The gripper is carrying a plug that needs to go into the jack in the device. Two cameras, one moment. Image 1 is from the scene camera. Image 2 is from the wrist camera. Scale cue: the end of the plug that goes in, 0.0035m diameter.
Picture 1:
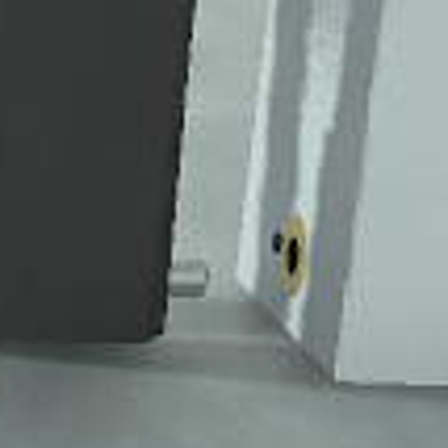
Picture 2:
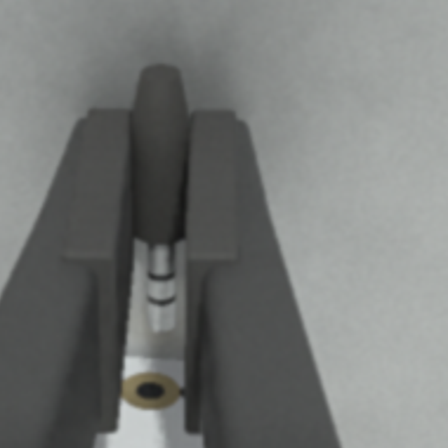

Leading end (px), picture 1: (204, 278)
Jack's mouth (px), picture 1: (293, 256)
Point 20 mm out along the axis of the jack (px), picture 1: (84, 246)
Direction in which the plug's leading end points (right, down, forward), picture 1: [0.95, 0.00, 0.31]
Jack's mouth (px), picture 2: (150, 391)
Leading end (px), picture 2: (161, 326)
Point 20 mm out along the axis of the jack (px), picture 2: (158, 257)
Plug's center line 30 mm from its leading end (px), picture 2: (160, 110)
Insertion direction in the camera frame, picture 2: [-0.07, 0.88, 0.47]
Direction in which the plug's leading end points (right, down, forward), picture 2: [-0.01, 0.89, 0.45]
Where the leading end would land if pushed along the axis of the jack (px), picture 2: (158, 378)
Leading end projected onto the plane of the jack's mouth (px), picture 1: (287, 282)
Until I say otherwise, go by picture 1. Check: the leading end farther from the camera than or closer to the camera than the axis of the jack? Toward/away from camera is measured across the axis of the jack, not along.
Farther
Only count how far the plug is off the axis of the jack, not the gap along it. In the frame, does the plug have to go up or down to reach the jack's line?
It has to go up in the frame.
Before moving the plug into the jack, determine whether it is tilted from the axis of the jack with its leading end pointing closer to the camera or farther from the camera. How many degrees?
Farther, 3 deg
